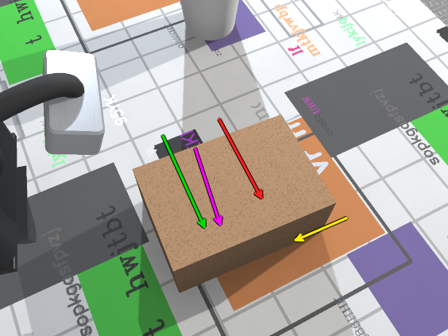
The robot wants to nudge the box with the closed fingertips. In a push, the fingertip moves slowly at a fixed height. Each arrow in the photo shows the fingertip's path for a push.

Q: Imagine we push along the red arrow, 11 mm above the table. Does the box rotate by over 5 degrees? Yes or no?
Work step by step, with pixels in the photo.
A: The push goes from (219, 119) to (261, 197).
In the photo, it goes mostly down.
The center of mass is at (231, 201). Projected to the push's height, it's at (230, 210).
The push's line passes right of the center of mass.
Pushing down, right of the center of mass, turns it clockwise.
Answer: Yes
